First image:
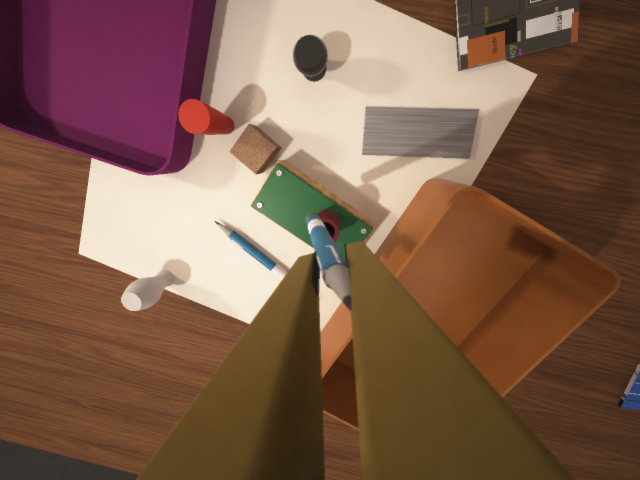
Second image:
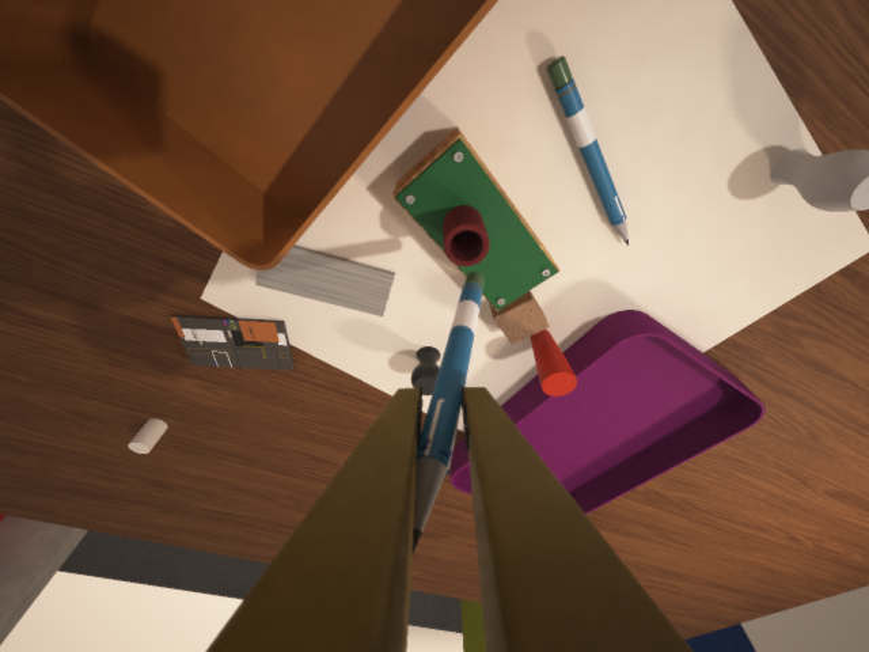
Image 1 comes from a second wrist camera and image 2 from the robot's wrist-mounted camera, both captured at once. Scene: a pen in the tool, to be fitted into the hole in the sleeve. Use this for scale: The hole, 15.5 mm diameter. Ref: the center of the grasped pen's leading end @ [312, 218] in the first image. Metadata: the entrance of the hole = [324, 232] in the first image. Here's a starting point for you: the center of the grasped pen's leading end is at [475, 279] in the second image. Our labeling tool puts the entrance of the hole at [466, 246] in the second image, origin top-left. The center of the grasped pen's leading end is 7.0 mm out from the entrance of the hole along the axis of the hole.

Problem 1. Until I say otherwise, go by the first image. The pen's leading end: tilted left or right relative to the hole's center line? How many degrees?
Left, 10°
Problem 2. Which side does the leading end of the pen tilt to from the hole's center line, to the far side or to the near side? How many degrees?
Far side, 7°
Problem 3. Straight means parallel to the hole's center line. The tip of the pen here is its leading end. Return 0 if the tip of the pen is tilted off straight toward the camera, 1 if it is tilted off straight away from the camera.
1
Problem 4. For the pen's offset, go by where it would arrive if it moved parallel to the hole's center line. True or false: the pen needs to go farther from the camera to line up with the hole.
True
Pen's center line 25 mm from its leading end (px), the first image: [315, 226]
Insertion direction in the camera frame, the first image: [0.08, -0.26, 0.96]
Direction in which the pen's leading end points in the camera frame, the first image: [-0.12, -0.21, 0.97]
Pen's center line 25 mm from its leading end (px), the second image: [467, 309]
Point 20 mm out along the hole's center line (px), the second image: [470, 266]
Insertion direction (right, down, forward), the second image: [0.00, -0.56, 0.83]
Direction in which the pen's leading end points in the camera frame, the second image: [0.21, -0.54, 0.81]
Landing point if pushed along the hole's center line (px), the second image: [473, 272]
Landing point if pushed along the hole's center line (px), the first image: [313, 215]
